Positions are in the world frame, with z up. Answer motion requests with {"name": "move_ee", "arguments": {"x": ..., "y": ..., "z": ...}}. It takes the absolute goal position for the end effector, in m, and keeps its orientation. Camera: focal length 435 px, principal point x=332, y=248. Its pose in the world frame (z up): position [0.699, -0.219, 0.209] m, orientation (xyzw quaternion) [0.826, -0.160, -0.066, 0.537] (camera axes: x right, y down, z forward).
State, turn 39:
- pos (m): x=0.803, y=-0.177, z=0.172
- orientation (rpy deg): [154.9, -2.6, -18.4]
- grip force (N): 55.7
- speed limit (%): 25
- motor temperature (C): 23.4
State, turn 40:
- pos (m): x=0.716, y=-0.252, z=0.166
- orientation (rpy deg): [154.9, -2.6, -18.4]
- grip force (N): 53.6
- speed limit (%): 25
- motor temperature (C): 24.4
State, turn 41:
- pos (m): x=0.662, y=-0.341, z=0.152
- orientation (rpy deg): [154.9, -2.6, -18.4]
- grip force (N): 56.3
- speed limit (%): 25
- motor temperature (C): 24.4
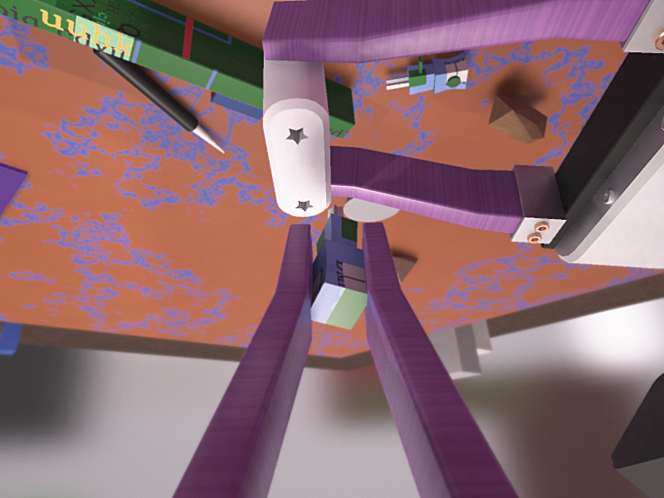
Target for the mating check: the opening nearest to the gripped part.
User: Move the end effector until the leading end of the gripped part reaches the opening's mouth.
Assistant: {"name": "move_ee", "arguments": {"x": 0.652, "y": -0.335, "z": 0.150}}

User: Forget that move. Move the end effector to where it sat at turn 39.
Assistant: {"name": "move_ee", "arguments": {"x": 0.803, "y": -0.177, "z": 0.172}}
